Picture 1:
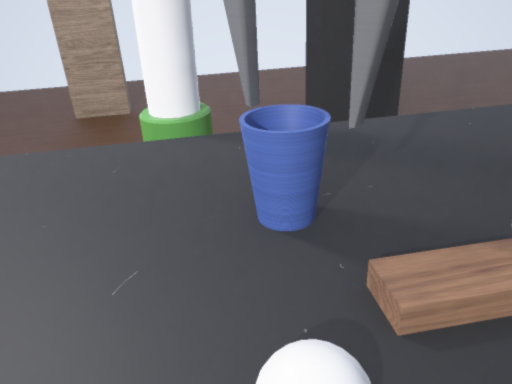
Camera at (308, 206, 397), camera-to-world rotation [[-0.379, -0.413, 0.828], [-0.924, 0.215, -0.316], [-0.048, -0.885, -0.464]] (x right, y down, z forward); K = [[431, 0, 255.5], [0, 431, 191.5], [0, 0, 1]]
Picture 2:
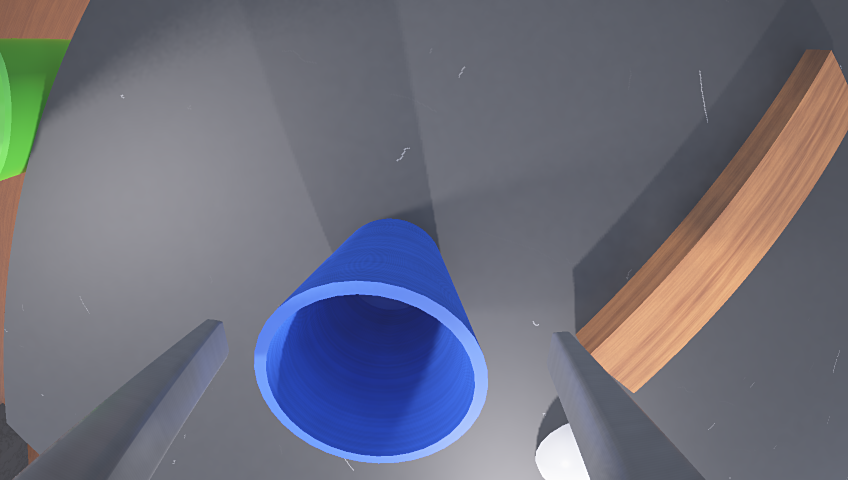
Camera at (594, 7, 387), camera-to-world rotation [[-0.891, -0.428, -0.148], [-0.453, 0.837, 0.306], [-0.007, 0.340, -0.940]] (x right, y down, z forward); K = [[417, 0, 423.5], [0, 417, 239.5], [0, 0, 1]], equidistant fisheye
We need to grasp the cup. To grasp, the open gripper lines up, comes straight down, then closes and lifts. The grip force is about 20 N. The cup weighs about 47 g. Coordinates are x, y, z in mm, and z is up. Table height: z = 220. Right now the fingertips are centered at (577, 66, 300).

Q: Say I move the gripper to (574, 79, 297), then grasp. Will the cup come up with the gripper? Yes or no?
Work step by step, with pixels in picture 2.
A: Open fingertips: (228, 366) and (529, 380)
Their height above the table: 77 mm
Way in: clear.
The fingers overlap it by 4 mm from their tips.
Width at the pads: 63 mm
Once gripped, the pads press on it head-on.
Weight: about 47 g
Center of mass: (382, 311), 4 mm horizontally from the middle of where it's gripped
The pads can hold that.
Answer: Yes

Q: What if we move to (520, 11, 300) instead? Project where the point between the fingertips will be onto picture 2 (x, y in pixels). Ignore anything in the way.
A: (674, 263)

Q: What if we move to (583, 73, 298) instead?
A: (352, 352)

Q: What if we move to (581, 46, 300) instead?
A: (400, 278)

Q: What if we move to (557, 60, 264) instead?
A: (454, 295)
